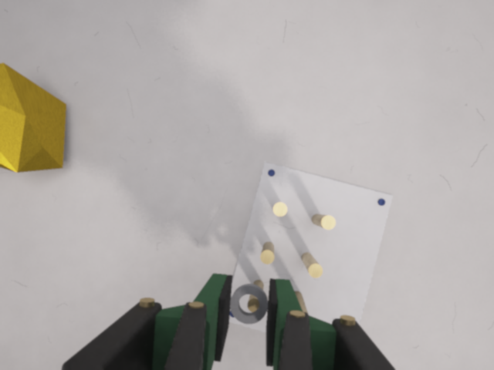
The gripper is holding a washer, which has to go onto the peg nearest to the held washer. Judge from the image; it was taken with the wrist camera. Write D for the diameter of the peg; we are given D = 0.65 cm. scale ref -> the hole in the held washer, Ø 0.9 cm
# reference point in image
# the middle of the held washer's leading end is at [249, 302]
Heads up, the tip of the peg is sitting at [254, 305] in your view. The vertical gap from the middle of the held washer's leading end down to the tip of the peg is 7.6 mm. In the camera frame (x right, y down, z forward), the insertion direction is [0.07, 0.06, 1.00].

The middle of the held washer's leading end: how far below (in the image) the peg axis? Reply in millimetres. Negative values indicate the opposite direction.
-3
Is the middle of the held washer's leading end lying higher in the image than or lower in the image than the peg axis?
Higher
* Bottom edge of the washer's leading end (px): [249, 320]
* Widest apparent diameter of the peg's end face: 14 px
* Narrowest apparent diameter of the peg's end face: 14 px
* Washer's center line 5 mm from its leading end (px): [248, 304]
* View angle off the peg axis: 14°
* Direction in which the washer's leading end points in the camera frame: [0.07, 0.06, 1.00]
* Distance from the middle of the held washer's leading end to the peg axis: 4 mm
